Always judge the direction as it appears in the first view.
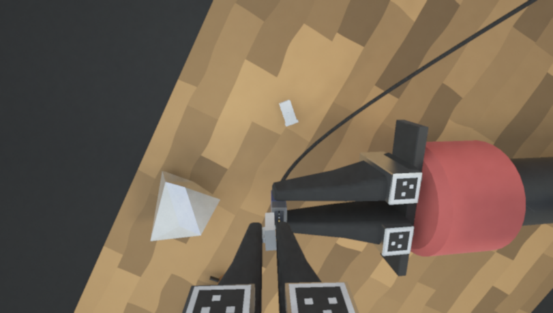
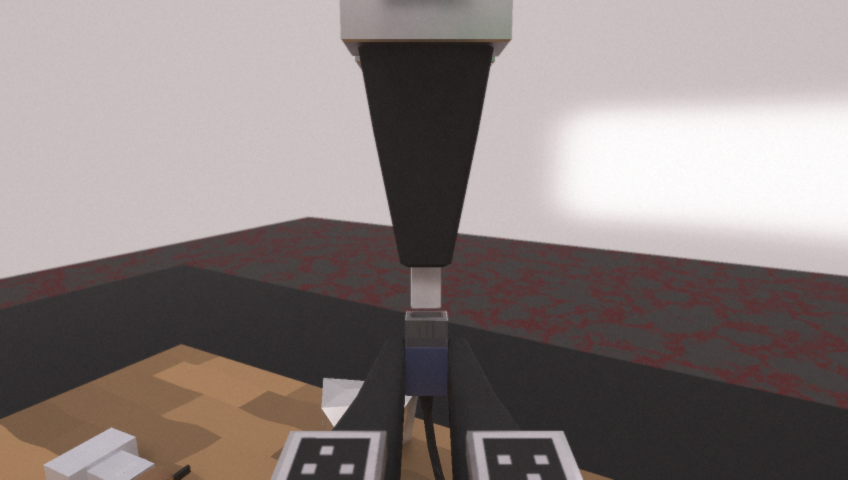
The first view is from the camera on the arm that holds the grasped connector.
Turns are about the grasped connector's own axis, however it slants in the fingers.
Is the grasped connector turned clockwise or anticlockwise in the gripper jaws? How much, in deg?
Anticlockwise, 3 deg
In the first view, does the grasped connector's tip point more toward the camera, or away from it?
Away
